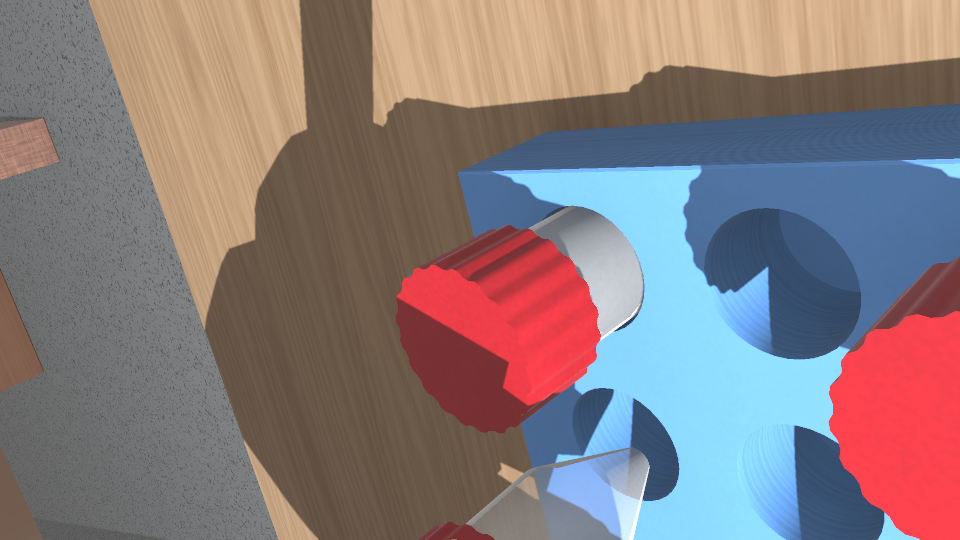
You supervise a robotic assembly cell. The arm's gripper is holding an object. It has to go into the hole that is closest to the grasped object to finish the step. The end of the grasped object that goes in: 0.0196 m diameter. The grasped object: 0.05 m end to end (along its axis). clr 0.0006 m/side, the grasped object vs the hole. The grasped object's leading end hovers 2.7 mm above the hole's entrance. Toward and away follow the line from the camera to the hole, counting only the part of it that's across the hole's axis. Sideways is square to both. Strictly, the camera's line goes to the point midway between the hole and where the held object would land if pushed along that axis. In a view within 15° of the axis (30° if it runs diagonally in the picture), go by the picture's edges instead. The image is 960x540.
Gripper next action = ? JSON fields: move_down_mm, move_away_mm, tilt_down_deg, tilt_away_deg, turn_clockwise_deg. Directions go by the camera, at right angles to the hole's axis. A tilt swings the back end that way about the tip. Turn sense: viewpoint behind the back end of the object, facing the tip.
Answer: {"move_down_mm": -3.1, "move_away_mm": 2.8, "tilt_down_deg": -1, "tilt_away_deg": 1, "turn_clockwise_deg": 0}
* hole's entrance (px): (623, 445)
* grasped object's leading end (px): (635, 461)
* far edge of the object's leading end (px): (628, 467)
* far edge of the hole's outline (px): (594, 471)
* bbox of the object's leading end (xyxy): [622, 447, 649, 474]
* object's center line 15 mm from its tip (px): (580, 515)
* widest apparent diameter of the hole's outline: 132 px
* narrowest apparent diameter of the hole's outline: 82 px
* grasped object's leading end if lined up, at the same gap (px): (613, 453)
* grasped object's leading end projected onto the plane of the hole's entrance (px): (645, 452)
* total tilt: 1.8°
